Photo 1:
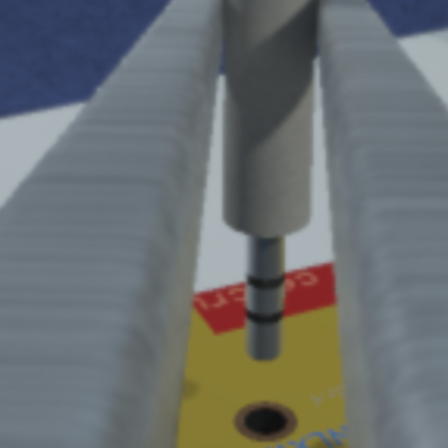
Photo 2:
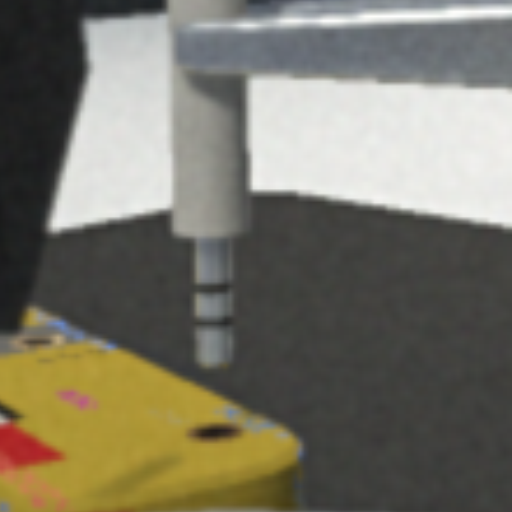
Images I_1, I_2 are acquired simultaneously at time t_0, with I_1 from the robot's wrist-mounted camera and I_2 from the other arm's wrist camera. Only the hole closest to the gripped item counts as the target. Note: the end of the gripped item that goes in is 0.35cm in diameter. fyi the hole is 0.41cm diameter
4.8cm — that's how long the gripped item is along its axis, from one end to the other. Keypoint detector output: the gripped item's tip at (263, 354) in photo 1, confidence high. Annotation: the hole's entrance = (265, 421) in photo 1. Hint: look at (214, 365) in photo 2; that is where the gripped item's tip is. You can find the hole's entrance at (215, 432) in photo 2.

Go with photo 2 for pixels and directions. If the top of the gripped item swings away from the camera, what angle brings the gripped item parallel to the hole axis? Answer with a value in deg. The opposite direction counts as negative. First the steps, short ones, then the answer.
If it were straight, the gripped item would be seen about 75° from end-on
It's seen about 75° from end-on
Its top leans 75 - 75 = 0°
Final answer: 0
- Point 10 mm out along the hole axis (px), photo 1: (267, 326)
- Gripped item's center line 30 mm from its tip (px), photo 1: (269, 45)
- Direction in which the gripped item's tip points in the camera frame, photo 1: [-0.02, 0.96, 0.26]
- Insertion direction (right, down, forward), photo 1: [-0.02, 0.96, 0.26]
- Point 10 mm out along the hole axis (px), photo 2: (213, 336)
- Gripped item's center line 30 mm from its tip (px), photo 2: (209, 72)
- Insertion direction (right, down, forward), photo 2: [0.01, 1.00, 0.06]
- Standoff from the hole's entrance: 7.1 mm
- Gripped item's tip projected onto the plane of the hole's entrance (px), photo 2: (215, 433)
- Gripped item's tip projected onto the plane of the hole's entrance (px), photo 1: (262, 421)
